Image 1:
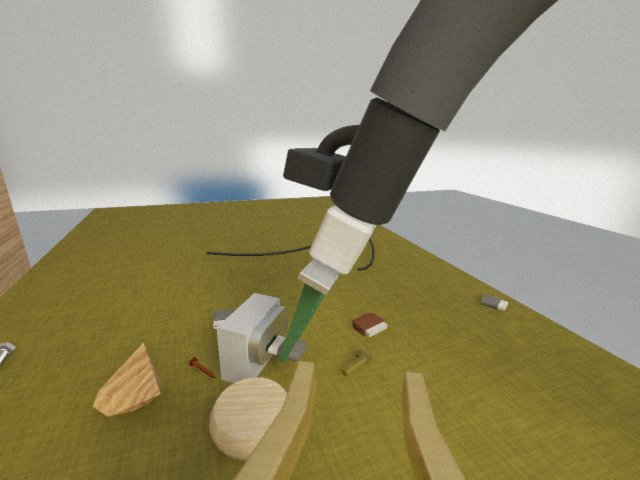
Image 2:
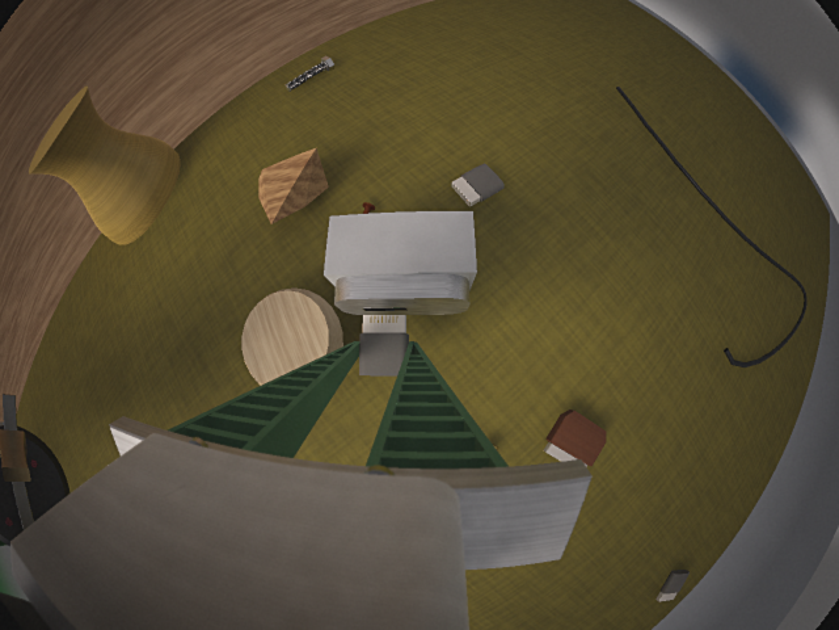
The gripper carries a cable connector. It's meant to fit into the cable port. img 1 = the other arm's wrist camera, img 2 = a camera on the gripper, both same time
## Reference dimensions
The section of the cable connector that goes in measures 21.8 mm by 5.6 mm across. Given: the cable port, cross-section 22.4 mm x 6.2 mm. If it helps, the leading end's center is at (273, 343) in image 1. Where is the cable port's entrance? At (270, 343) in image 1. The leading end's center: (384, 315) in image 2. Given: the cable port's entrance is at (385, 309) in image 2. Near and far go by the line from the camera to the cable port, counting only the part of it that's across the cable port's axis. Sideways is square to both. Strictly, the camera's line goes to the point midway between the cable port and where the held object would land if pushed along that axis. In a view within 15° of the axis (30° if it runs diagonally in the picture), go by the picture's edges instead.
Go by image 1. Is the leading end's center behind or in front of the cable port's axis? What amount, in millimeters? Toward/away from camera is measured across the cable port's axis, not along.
In front, 0.1 mm
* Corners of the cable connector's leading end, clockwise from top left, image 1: (278, 335), (278, 339), (268, 353), (268, 348)
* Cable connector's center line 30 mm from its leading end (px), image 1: (302, 351)
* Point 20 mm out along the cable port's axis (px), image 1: (289, 347)
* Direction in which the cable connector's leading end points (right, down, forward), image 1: [-0.94, -0.15, 0.31]
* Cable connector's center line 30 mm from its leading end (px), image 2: (383, 375)
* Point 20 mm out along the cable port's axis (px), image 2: (384, 348)
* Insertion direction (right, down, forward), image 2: [0.00, -0.98, 0.20]
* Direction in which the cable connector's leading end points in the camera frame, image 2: [0.01, -0.98, 0.19]
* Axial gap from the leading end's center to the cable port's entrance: 3.3 mm
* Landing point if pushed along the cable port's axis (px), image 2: (385, 309)
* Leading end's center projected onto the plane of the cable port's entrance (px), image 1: (270, 343)
